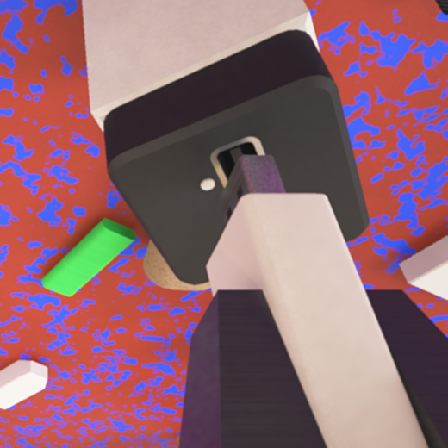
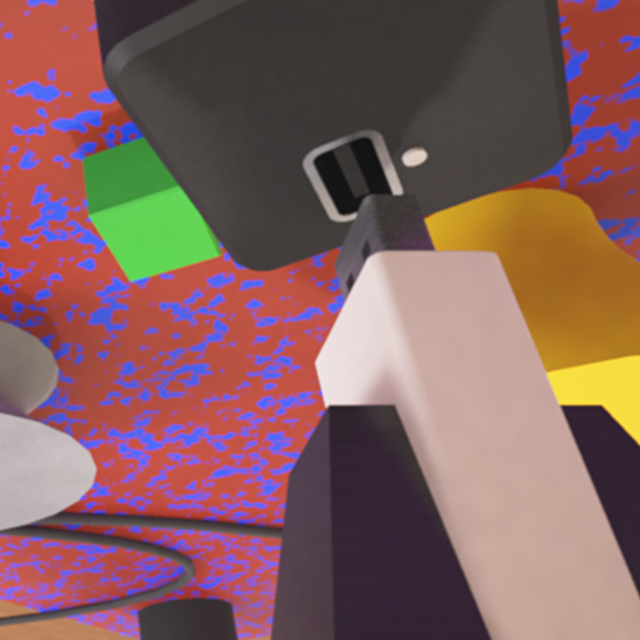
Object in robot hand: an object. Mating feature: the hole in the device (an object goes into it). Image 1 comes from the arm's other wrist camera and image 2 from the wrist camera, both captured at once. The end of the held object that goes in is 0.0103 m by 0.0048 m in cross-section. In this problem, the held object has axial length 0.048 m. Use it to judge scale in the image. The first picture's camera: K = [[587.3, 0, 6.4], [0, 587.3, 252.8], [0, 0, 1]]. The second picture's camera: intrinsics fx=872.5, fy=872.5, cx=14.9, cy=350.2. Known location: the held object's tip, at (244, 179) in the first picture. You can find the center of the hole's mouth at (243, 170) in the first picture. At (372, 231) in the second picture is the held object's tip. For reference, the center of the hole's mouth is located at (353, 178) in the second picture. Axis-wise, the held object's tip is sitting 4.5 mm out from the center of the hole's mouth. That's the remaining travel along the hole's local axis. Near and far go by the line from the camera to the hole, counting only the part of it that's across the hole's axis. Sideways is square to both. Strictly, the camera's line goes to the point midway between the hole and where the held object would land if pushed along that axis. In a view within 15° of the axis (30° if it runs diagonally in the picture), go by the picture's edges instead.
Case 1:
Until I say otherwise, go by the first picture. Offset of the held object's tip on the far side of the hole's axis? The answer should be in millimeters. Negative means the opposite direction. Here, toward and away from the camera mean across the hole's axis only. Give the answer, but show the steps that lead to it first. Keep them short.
The first picture: tip at (244, 179), hole at (243, 170)
The second picture: tip at (372, 231), hole at (353, 178)
Let g be the gap along the axis, d the offset away from the first picture's camera, and s the offset to the right in the first picture
s ≈ -0.2 mm
In the first picture it looks 1.2 mm out along the axis: 0.72 g + 0.69 d = 1.2
In the second picture it looks 5.3 mm out along the axis: 0.8 g - 0.61 d = 5.3
Solving: g = 4.4 mm, d = -2.9 mm
Final answer: -2.9
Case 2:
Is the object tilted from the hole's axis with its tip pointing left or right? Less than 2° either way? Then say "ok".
ok
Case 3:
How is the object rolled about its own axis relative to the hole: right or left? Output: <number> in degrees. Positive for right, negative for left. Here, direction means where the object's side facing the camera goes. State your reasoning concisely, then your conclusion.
Across its tip, its midline runs from (227, 179) to (261, 179)
Matched to the hole, that would run from (227, 185) to (261, 173)
So it's rolled about 33° right
Final answer: +33
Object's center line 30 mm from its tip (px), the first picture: (304, 375)
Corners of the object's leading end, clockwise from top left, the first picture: (239, 153), (274, 153), (249, 202), (217, 202)
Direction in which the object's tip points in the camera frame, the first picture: [0.00, -0.82, 0.57]
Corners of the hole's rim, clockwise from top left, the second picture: (309, 157), (369, 133), (395, 198), (340, 218)
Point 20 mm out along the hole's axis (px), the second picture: (410, 359)
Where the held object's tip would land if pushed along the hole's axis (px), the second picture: (361, 194)
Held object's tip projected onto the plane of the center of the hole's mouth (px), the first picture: (237, 157)
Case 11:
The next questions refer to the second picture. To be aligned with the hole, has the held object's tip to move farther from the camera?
No
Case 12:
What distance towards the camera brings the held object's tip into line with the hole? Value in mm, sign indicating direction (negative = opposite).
+2.9
